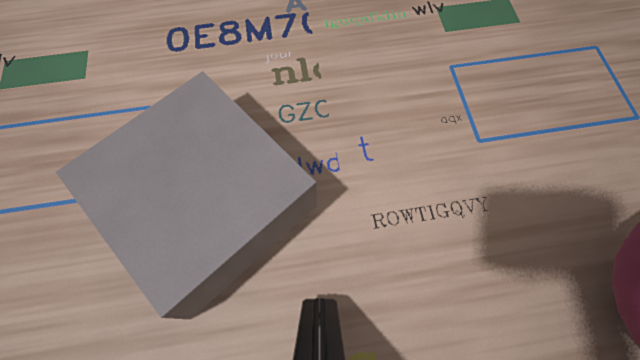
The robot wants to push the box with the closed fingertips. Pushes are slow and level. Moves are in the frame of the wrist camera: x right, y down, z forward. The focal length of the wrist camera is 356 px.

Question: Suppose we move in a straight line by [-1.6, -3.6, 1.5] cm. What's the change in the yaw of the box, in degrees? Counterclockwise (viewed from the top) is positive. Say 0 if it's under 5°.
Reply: 12

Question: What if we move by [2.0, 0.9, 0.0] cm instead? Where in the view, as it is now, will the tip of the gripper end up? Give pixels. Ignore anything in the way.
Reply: [371, 325]
